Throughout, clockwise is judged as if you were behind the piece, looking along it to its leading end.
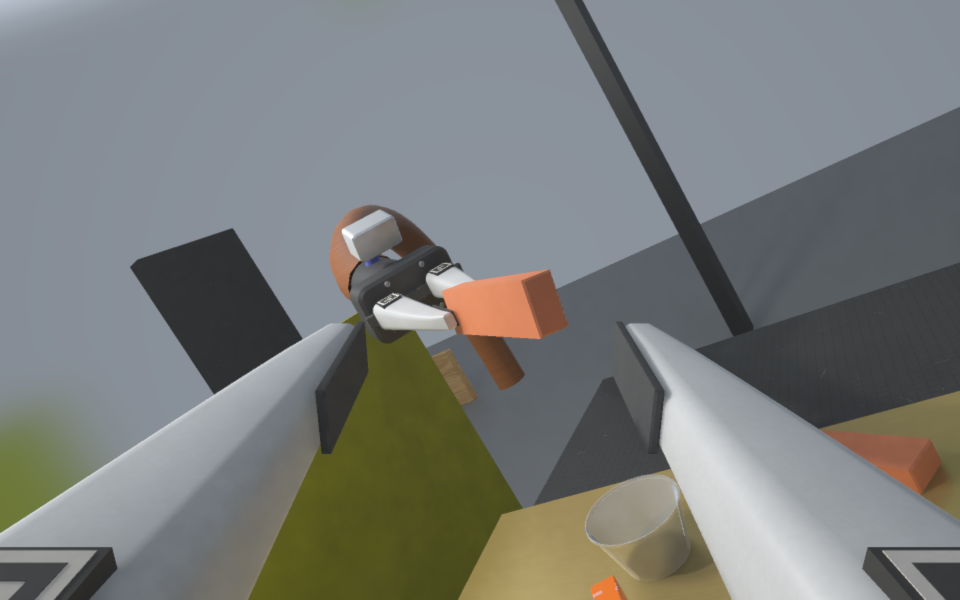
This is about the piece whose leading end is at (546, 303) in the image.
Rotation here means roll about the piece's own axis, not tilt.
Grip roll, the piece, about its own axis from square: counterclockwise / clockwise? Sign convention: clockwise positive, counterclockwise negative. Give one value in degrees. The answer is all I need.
-11

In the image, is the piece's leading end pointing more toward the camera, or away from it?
toward
